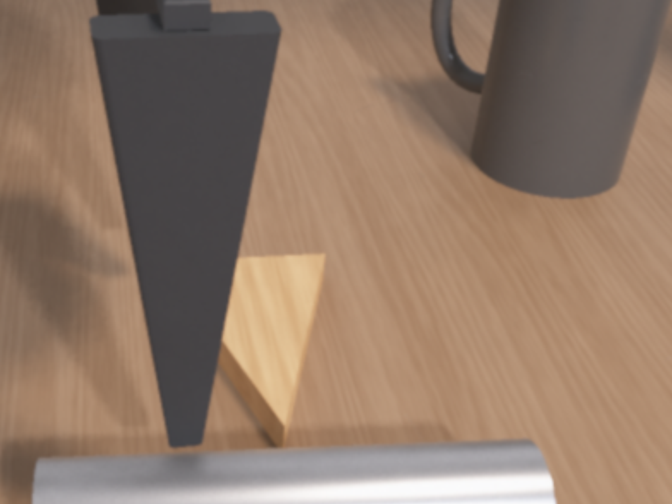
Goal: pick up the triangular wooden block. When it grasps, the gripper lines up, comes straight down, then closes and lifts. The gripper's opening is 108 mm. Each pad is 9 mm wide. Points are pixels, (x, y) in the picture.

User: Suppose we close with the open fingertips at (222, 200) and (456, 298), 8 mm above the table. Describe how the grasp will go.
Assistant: The fingers miss it, and close on air.
